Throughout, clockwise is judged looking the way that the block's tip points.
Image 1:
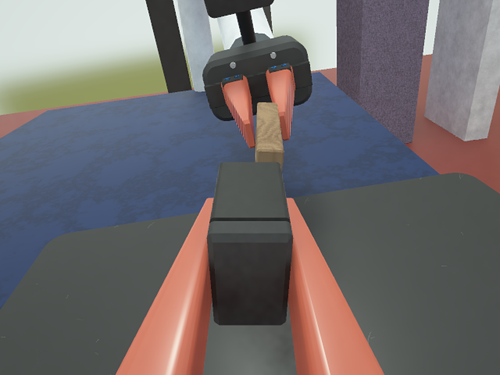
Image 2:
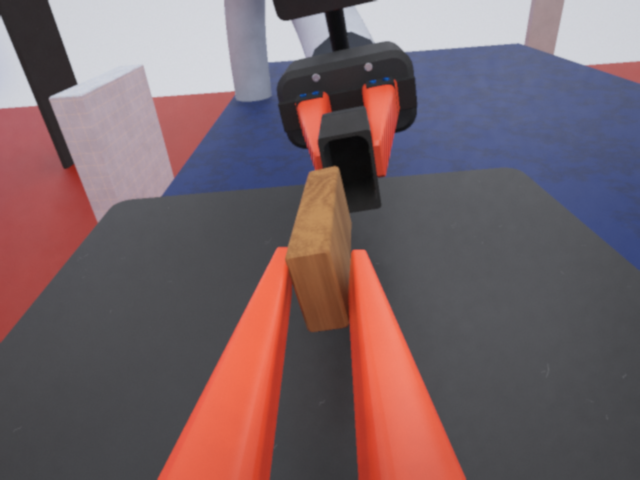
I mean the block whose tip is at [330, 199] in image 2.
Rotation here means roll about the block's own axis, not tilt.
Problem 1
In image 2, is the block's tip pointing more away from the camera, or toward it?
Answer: away

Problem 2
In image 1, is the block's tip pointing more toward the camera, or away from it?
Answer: toward

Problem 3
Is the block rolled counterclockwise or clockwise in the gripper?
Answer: counterclockwise

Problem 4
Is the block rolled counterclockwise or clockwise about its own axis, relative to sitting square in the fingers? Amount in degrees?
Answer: counterclockwise, 15°
